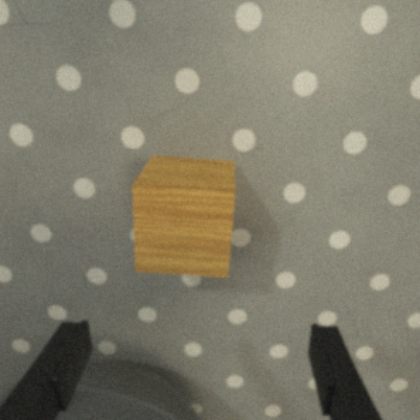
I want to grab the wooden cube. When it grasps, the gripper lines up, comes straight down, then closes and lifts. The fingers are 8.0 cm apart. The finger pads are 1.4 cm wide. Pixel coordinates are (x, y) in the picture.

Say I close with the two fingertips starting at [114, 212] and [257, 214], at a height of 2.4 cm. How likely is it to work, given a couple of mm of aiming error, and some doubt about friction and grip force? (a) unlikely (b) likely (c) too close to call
b
